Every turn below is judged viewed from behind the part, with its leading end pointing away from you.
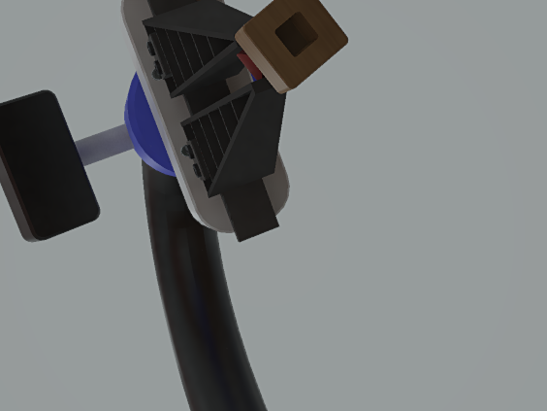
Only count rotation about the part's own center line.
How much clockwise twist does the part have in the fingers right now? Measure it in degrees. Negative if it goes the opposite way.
+20

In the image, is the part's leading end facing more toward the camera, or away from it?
Toward
